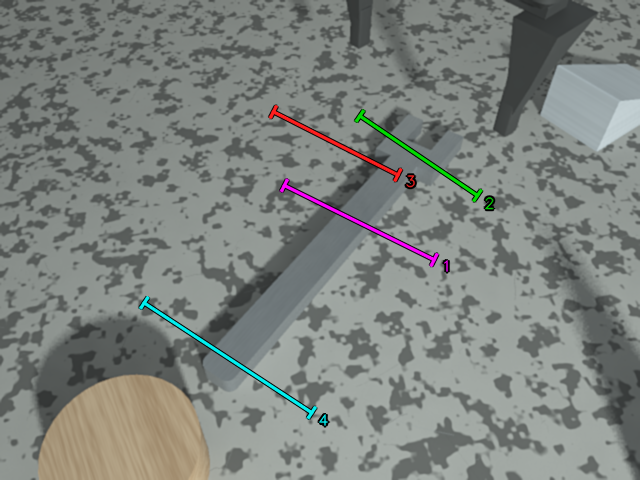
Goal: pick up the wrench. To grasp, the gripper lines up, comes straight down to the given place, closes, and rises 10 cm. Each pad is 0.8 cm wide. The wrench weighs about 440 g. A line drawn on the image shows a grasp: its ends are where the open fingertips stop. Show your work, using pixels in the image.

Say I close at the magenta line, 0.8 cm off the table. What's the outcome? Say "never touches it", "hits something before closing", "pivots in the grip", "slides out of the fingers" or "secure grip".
Open fingertips: (284, 185) and (434, 259)
Way in: clear.
The fingers overlap it by 0.3 cm from their tips.
Width at the pads: 1.8 cm
Once gripped, the pads press on it head-on.
Weight: about 440 g
Center of mass: (353, 223), 0.1 cm horizontally from the middle of where it's gripped
The pads can hold that.
Answer: secure grip
